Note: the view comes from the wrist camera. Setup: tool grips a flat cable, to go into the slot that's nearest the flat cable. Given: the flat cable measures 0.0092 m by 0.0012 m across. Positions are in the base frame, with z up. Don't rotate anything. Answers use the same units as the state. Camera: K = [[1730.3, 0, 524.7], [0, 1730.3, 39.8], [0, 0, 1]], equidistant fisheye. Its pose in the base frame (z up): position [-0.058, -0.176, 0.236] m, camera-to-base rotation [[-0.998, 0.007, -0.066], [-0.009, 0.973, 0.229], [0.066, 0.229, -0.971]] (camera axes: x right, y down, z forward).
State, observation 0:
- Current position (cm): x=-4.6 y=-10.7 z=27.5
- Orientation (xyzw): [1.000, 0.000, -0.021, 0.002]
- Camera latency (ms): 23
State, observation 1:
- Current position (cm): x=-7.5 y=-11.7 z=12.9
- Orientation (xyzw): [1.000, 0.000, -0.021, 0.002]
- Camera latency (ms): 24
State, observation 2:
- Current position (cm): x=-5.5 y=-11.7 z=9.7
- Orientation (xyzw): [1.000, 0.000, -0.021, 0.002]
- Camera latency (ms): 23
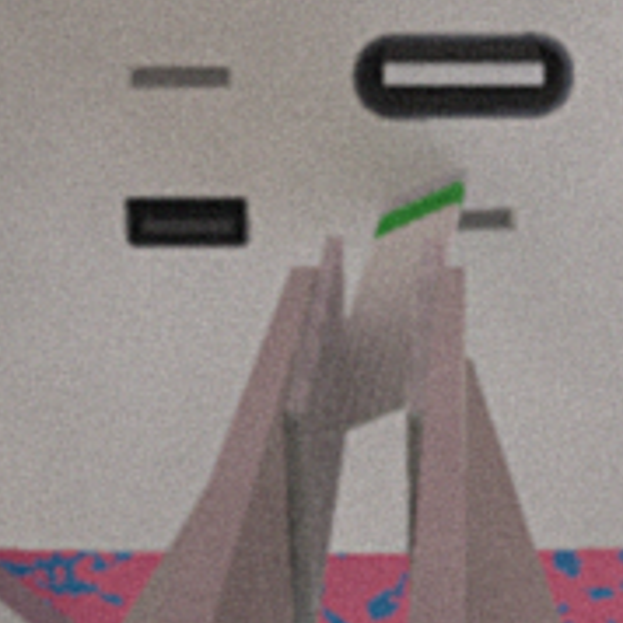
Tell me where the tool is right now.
x=-5.5 y=-11.7 z=9.7
